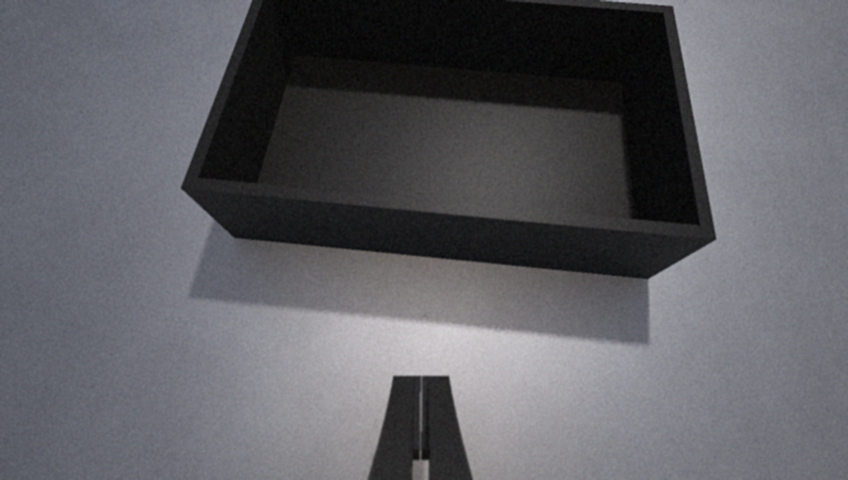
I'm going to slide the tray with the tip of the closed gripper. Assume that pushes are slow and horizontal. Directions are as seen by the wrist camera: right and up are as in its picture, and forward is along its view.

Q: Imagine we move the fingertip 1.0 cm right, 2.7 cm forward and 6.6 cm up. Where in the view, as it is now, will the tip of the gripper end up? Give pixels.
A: (450, 158)

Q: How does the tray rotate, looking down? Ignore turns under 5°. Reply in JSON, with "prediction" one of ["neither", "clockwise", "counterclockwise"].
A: {"prediction": "neither"}

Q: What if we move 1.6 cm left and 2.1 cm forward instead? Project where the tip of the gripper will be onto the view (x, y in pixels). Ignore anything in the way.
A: (371, 358)

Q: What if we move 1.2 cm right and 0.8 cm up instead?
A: (465, 350)
